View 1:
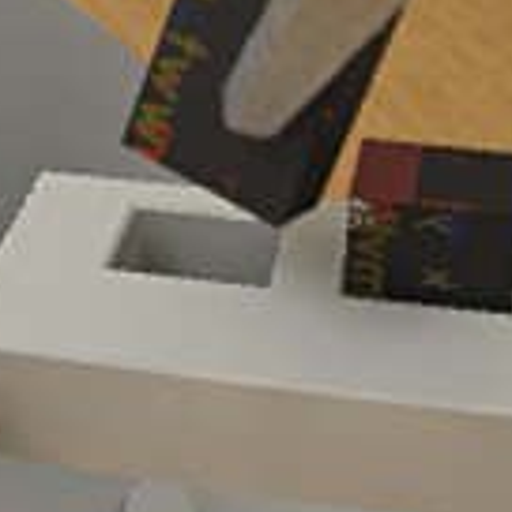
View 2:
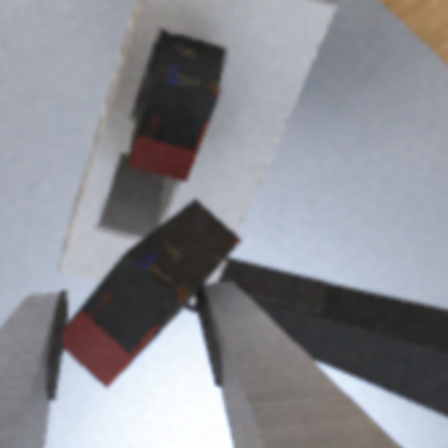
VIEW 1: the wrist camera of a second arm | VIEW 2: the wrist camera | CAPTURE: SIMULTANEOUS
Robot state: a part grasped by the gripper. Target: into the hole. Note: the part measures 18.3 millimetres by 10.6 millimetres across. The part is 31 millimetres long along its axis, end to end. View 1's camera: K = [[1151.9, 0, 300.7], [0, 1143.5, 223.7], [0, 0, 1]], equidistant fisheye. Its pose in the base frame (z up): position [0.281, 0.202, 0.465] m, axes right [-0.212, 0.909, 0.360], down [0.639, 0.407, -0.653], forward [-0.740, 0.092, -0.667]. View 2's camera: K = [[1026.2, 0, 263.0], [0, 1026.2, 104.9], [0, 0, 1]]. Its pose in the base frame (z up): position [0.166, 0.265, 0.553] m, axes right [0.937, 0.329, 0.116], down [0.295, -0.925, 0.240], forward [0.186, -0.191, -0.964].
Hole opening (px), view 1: (198, 242)
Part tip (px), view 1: (220, 175)
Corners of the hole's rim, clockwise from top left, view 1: (135, 203), (287, 219), (268, 284), (107, 265)
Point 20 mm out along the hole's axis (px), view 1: (184, 102)
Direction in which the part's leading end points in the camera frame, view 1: [-0.37, 0.86, 0.35]
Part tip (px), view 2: (187, 256)
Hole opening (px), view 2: (138, 200)
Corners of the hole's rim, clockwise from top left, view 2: (121, 154), (181, 170), (154, 242), (97, 228)
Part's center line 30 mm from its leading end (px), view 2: (119, 318)
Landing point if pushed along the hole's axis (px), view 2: (195, 189)
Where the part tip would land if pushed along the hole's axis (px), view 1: (231, 302)
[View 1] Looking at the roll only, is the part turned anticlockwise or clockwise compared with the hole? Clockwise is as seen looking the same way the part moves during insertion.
Clockwise
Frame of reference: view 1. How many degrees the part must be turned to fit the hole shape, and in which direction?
16.6° counterclockwise
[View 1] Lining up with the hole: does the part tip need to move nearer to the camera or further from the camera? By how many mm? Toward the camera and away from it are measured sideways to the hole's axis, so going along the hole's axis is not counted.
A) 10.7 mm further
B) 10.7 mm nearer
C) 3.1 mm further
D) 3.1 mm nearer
A
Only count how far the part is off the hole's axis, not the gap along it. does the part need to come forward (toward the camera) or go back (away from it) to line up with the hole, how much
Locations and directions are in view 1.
back, 10.7 mm
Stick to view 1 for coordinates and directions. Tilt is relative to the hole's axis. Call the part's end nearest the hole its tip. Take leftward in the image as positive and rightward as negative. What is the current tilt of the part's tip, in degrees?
24.8°
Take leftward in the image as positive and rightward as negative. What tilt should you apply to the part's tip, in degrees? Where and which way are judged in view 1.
-24.8°
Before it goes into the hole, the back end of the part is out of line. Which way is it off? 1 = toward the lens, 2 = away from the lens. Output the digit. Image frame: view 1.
2
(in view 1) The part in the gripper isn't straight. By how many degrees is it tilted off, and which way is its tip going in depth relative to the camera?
15.8°, tip toward the camera
